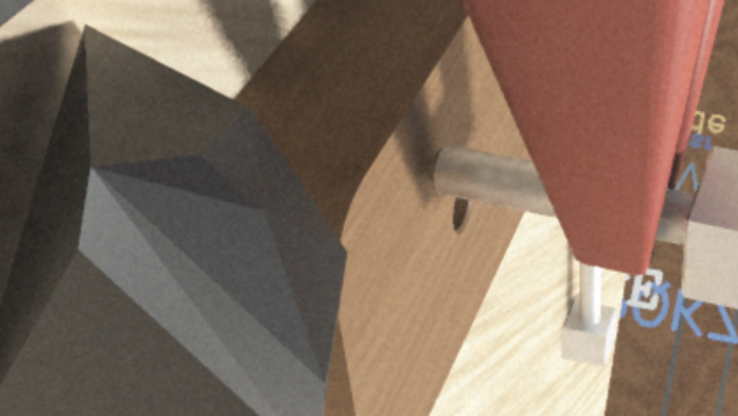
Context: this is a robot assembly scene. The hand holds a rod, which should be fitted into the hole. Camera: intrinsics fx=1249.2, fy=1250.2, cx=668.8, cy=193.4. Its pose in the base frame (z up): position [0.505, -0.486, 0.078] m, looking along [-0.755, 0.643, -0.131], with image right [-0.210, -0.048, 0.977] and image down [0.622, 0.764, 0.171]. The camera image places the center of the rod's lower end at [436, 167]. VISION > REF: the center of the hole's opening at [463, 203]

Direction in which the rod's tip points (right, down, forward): [-0.97, -0.20, 0.16]
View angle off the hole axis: 73.4°
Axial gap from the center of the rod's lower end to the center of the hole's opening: 1 mm
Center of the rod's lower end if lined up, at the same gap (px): [472, 205]
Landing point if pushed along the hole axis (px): [427, 165]
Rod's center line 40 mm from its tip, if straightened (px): [720, 217]
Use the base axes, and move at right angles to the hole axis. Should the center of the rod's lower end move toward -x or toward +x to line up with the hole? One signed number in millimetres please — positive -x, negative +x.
12
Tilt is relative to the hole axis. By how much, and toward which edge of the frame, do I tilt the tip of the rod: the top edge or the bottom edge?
1.6° toward the bottom edge
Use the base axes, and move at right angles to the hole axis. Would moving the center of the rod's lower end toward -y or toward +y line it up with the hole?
+y
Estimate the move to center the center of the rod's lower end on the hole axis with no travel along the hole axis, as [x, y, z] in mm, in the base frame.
[-12.2, 17.0, 0.0]
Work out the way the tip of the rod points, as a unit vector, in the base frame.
[-0.04, 0.00, -1.00]
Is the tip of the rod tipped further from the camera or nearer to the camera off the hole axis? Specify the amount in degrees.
Further, 1.5°
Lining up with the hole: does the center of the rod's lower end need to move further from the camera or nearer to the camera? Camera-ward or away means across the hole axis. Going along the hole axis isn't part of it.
Further
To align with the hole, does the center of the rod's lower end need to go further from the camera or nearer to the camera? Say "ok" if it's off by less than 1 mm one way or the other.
Further
